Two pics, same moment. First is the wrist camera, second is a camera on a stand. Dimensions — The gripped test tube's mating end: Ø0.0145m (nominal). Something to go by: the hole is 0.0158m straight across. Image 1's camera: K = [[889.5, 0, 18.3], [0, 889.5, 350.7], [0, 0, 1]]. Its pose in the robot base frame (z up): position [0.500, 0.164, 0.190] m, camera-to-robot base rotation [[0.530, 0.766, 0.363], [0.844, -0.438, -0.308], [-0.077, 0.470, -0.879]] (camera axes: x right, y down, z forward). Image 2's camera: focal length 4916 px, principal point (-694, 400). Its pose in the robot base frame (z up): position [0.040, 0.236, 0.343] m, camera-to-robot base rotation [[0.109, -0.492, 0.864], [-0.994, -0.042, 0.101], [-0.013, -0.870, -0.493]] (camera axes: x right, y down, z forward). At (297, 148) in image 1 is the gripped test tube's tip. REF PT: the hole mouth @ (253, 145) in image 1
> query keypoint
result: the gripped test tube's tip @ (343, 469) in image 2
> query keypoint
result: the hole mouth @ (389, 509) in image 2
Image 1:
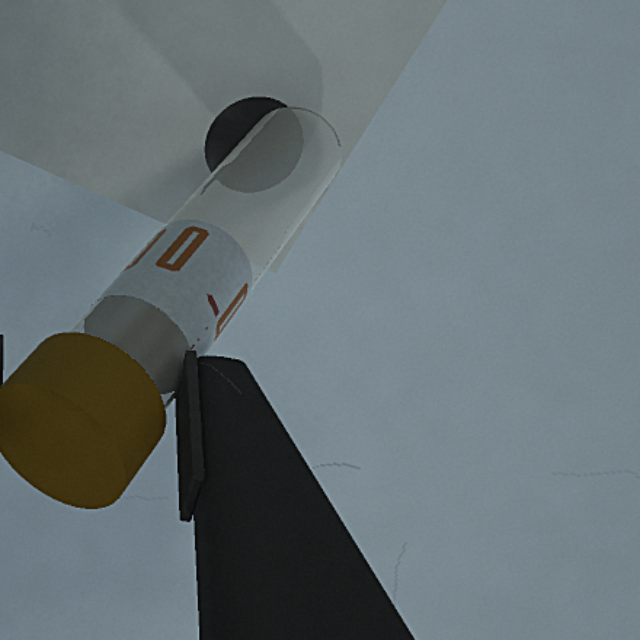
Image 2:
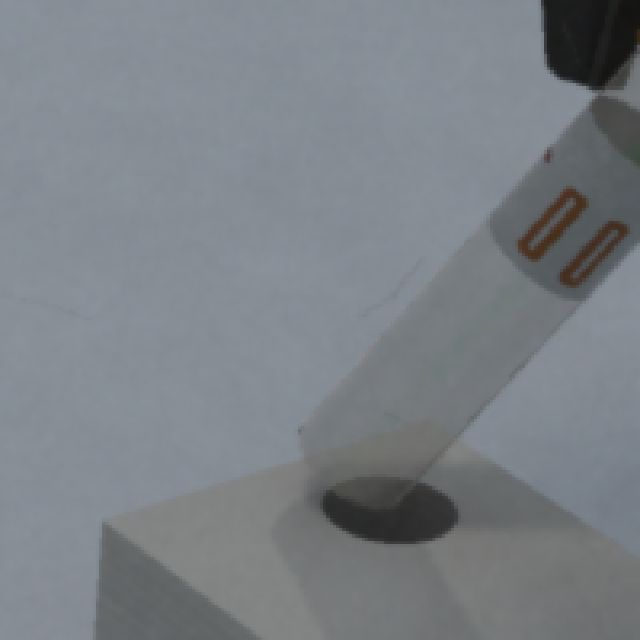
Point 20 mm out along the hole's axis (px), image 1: (275, 183)
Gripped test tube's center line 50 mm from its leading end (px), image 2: (617, 170)
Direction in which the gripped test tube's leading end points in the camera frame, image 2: [-0.50, 0.68, 0.53]
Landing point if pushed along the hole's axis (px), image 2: (340, 496)
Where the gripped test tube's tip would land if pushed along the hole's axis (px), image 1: (292, 142)

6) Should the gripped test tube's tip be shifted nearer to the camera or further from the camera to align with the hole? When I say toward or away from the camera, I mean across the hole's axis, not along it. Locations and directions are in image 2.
Nearer

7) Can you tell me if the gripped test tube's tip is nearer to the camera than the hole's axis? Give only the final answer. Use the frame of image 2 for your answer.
No

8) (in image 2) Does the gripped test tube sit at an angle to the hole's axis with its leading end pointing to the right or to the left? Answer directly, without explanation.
Left

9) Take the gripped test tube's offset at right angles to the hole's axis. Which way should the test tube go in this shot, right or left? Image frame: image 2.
It should go right.

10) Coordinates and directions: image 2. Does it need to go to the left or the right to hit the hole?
right
